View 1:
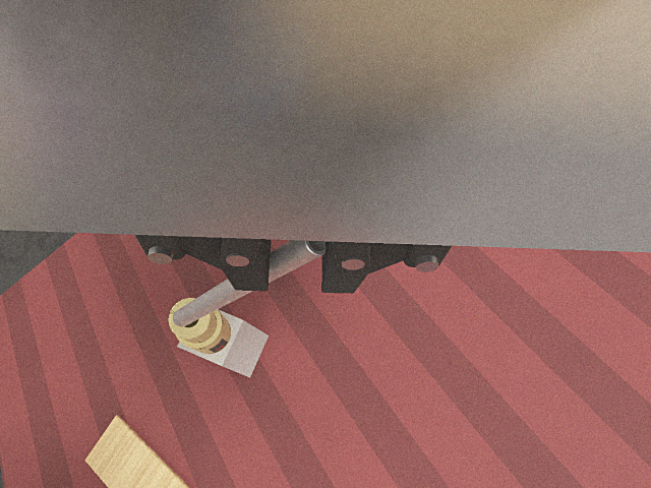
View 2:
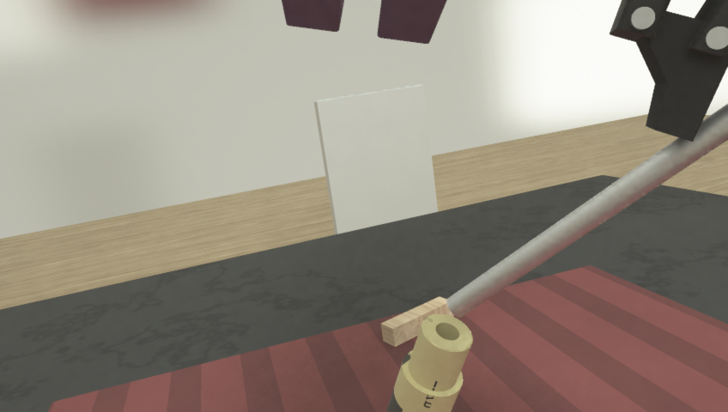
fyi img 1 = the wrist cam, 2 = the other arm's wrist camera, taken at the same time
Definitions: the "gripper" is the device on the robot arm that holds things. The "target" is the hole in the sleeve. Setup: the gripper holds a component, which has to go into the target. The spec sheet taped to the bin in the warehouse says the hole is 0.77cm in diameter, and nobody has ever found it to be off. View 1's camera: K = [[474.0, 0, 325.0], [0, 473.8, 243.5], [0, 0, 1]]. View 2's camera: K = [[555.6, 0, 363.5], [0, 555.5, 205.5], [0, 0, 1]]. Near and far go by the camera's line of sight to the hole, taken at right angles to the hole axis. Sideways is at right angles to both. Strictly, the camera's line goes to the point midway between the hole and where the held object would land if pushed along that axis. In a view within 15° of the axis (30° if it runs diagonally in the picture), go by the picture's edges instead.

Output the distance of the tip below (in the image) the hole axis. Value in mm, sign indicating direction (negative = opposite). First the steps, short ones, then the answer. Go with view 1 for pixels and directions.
Tip at [181, 317], hole at [189, 318]
Gap along the axis ≈ 10.8 mm
Pushed straight in, it lands at [187, 321]
Its miss has a component of 3.9 px toward the bottom of the picture
Scale that way ≈ 2.54 px/mm
Offset = 3.9 / 2.54 = 1.5 mm
Answer: 1.5
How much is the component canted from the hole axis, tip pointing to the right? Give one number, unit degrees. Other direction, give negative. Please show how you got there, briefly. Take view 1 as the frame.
Tip at [181, 317]
50 mm back along its center line: [236, 286]
If it were straight, that would be at [141, 291]
The difference has a component of 89.4 px to the right
At about 3.59 px/mm, that's 89.4 / 3.59 = 24.9 mm
Its rear end leans asin(24.9 / 50) = 30° that way, so its tip points to the left
Answer: -30
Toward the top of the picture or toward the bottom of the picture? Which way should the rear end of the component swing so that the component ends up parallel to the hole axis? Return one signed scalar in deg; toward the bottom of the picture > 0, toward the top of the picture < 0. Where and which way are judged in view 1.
3
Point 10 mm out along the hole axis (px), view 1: [183, 314]
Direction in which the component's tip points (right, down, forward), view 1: [-0.56, 0.30, 0.77]
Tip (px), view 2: [454, 307]
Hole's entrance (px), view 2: [447, 331]
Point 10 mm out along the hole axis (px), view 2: [456, 307]
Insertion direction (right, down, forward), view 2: [-0.20, 0.84, 0.50]
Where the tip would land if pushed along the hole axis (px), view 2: [444, 333]
